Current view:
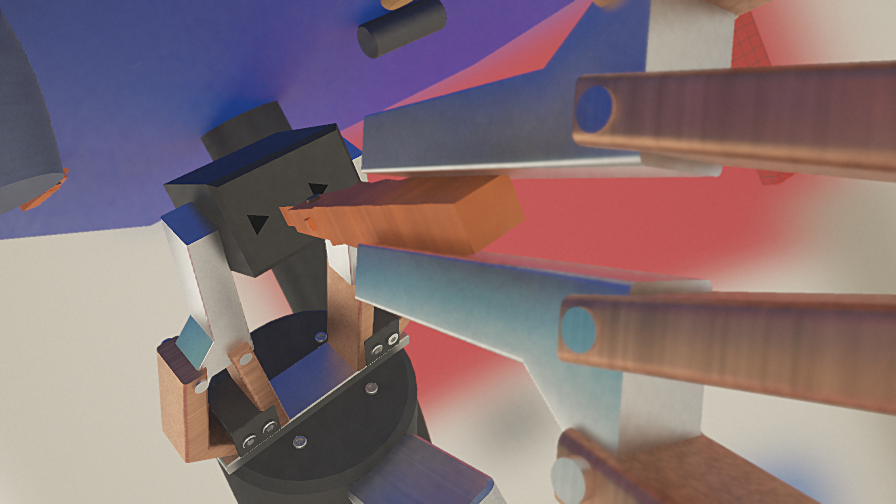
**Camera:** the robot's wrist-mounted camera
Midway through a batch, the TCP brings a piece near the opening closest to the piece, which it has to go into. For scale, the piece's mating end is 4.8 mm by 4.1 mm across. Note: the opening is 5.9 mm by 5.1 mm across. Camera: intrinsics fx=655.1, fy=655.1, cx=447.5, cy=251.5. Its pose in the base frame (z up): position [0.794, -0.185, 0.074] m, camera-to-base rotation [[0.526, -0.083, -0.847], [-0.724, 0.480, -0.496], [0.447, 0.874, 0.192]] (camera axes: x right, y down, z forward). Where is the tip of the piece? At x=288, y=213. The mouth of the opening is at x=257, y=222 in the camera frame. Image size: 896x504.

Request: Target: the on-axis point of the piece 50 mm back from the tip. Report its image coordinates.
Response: x=406, y=212
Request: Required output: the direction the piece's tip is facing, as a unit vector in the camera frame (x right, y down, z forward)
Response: [-0.58, -0.04, 0.81]
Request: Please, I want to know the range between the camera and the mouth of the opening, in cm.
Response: 17.2 cm
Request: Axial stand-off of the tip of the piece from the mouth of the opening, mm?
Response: 22.0 mm
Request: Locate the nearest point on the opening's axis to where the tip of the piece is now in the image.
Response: x=293, y=226
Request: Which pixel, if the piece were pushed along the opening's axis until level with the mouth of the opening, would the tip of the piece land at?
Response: x=253, y=210
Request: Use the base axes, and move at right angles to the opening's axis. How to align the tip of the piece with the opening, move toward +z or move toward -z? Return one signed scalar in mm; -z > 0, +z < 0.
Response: -3.1
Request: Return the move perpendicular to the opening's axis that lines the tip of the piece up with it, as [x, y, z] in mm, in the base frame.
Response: [-0.6, 0.2, 3.1]
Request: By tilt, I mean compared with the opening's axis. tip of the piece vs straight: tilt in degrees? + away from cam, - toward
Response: +2°
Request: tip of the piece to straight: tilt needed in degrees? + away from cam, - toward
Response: -2°
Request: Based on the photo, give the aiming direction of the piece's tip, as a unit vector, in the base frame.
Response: [-0.99, -0.01, -0.14]
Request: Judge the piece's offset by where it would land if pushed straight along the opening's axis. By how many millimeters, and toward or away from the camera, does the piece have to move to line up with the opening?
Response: 1.5 mm away from the camera.
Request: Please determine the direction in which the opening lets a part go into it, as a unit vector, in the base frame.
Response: [-0.98, 0.00, -0.19]
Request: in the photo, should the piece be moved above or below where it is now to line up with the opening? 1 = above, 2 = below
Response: 2
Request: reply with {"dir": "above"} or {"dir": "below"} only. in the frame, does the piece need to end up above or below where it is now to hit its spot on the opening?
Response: {"dir": "below"}
